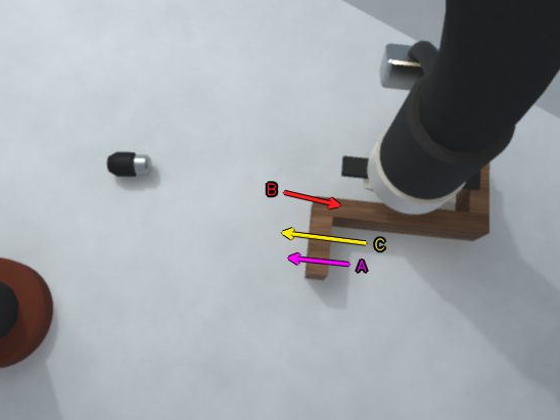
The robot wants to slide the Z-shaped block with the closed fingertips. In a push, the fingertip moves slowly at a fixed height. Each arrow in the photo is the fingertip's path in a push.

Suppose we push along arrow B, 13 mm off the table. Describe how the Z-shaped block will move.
It slides along with almost no turn.
